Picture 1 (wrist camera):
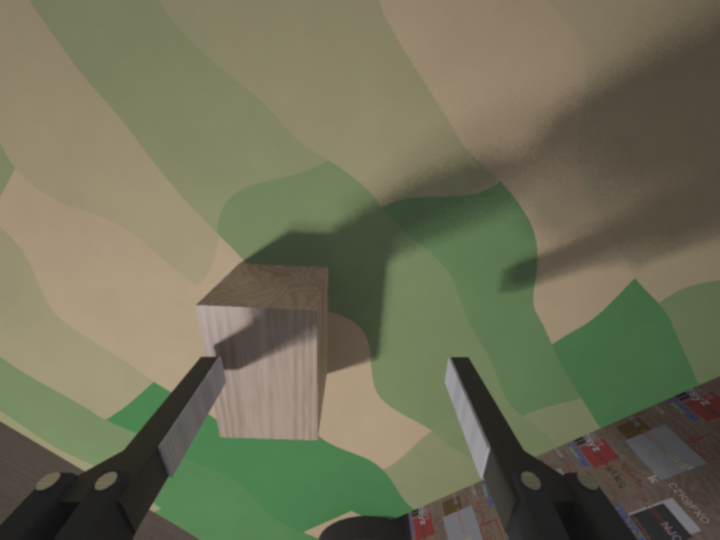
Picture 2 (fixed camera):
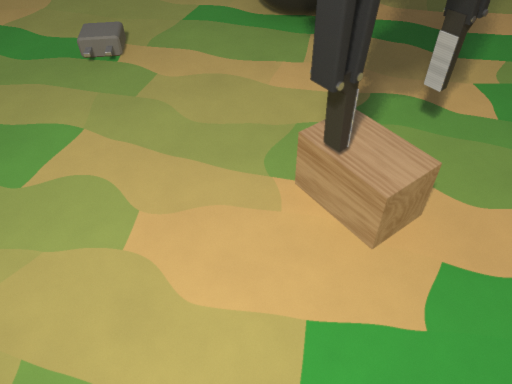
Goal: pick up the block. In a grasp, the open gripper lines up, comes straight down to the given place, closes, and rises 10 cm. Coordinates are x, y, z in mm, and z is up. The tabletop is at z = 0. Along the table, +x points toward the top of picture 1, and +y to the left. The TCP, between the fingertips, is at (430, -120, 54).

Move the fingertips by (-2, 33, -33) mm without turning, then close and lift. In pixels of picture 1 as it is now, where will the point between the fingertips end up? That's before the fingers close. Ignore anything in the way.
(279, 331)

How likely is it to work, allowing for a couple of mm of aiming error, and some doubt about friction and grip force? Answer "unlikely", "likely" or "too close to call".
likely
